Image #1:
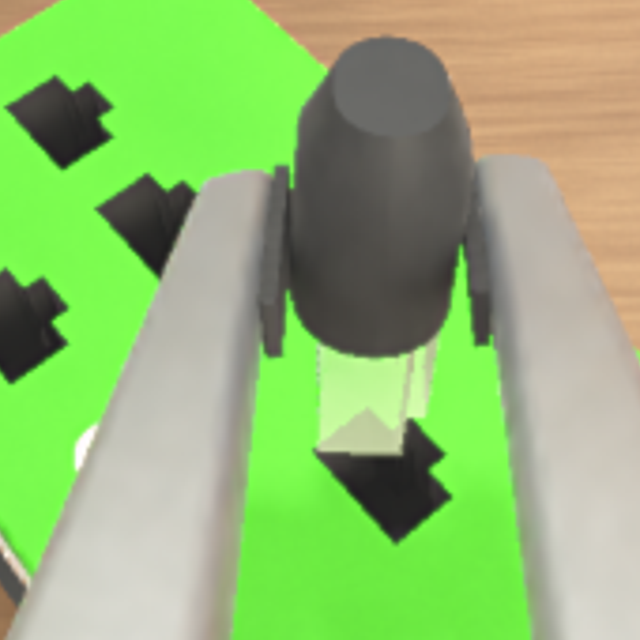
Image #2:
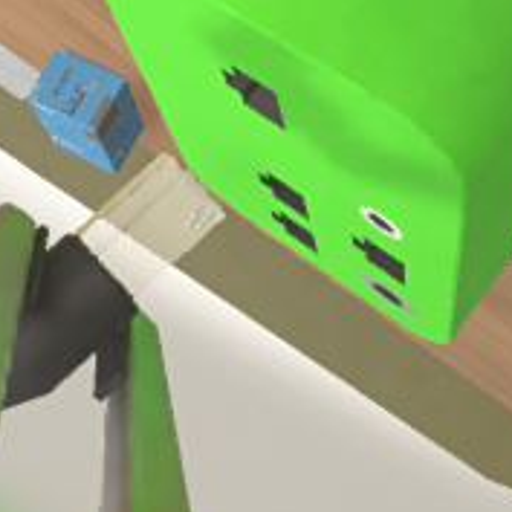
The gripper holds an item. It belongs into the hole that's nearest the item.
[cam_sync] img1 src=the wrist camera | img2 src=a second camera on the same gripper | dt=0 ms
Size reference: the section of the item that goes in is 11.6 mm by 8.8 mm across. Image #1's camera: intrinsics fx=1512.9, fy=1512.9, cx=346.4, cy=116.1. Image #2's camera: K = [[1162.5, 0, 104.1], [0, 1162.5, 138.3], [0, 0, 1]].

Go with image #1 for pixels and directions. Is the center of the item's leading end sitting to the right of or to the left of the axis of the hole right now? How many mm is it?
Left, 1.1 mm

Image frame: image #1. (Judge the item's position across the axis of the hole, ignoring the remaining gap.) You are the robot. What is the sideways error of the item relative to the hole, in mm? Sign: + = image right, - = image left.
-1.1 mm

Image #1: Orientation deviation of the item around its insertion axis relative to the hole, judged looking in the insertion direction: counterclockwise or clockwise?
clockwise

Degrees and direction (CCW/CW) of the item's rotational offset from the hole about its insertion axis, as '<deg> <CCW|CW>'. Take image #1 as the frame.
38.1 CW

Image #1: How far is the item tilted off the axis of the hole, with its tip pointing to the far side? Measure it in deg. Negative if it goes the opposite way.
-5.3

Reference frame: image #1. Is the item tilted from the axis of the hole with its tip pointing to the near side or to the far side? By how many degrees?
Near side, 5.3°

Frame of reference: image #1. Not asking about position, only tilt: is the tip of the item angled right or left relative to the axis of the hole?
Left

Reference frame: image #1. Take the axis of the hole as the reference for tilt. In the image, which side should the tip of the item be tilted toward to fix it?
Right

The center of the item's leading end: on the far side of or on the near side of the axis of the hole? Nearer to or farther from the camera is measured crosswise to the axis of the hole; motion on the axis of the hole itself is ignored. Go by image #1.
Far side
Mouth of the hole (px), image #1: (381, 473)
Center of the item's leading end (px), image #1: (357, 393)
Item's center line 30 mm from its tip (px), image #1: (384, 145)
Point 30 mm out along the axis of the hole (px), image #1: (358, 298)
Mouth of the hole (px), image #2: (259, 99)
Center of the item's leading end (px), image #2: (197, 186)
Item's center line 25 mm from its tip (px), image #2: (44, 324)
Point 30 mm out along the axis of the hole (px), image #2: (105, 289)
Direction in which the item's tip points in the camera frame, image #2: [0.74, -0.66, 0.08]
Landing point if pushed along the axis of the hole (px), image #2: (262, 105)
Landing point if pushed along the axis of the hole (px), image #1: (367, 462)

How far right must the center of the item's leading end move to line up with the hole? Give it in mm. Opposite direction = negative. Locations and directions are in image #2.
-0.8
